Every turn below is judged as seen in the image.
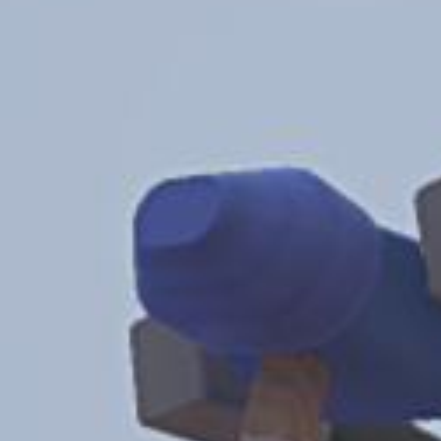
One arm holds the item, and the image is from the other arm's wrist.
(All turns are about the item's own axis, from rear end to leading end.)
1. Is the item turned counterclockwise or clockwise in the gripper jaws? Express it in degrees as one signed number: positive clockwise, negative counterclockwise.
19
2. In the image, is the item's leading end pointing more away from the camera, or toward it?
toward
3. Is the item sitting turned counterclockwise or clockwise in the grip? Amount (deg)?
19° clockwise
